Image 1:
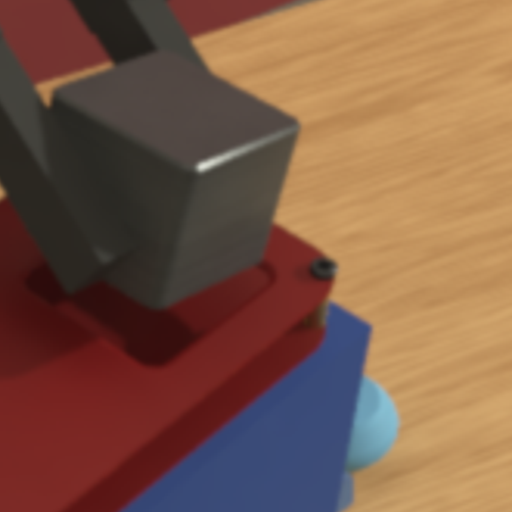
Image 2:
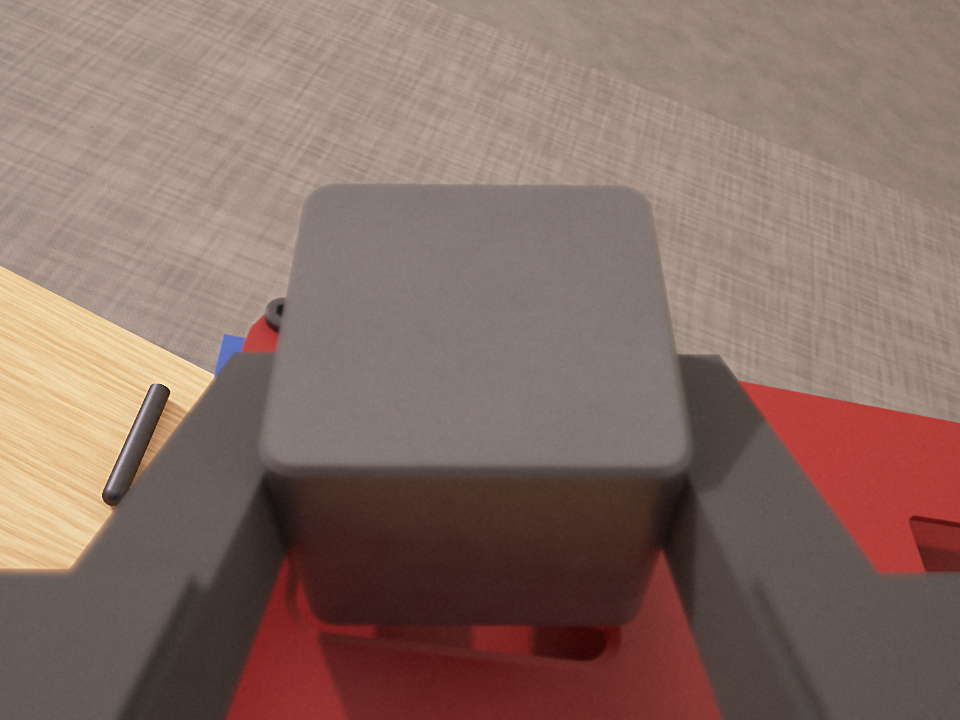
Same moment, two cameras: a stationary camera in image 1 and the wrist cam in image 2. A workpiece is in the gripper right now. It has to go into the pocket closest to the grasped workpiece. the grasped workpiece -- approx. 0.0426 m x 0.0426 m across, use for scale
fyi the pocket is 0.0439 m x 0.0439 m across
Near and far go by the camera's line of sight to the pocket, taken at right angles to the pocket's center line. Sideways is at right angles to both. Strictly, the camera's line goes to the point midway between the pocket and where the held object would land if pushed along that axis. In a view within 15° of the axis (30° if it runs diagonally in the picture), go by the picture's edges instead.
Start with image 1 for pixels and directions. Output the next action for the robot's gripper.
Swing the workpiece's upper end 9 deg left and 13 deg to the near side, pivoting on its lower end. Shift the workpiece 1.3 mm right and 1.3 mm to the near side. Then slide it straight in.
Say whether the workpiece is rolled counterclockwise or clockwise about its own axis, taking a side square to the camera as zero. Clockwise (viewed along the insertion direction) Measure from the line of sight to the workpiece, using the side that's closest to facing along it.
clockwise
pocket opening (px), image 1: (146, 276)
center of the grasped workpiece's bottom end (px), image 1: (143, 245)
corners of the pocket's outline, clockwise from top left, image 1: (16, 279), (139, 189), (277, 273), (154, 371)
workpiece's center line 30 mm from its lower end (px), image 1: (171, 130)
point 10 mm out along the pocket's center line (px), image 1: (148, 245)
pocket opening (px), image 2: (461, 501)
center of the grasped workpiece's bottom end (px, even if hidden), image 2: (476, 482)
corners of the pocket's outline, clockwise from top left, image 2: (329, 362), (589, 408), (613, 662), (293, 625)
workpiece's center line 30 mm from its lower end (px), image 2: (476, 343)
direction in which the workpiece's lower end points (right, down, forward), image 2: [-0.01, 0.64, 0.77]
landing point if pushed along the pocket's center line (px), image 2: (460, 512)
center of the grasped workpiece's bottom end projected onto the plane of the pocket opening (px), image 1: (141, 272)
